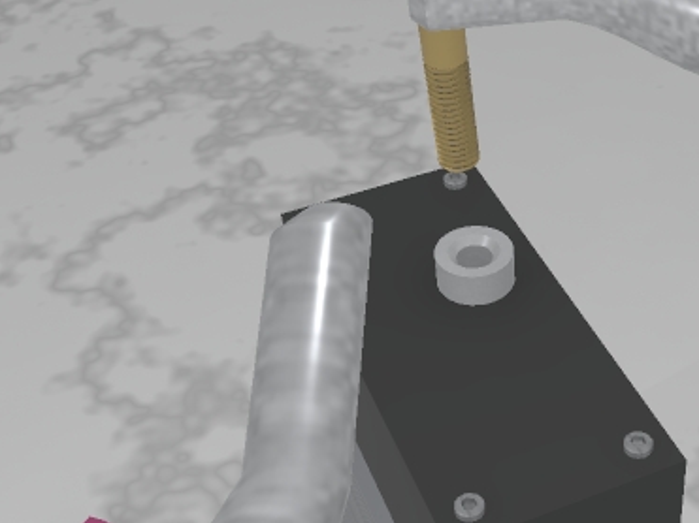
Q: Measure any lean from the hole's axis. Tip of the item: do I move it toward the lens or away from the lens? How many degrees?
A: Toward the lens, 3°
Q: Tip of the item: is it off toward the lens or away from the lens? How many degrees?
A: Away from the lens, 3°
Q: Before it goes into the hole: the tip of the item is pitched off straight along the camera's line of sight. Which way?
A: Away from the lens
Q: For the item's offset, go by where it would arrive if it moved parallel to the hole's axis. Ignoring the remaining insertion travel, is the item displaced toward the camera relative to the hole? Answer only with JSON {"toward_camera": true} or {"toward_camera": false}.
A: {"toward_camera": true}
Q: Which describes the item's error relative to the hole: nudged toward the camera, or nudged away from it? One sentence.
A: It's nudged toward the camera.
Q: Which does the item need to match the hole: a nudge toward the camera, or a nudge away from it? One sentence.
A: It needs a nudge away from the camera.
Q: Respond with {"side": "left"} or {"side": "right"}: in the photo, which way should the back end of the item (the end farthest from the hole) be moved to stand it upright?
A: {"side": "right"}
